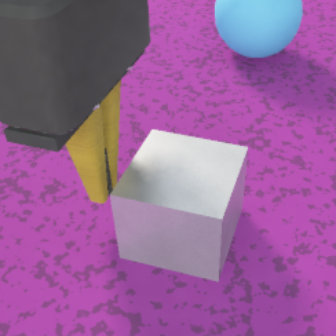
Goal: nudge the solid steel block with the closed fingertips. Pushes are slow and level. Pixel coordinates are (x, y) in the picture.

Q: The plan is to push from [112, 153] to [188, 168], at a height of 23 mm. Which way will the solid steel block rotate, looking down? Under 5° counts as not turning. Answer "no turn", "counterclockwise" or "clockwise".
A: clockwise
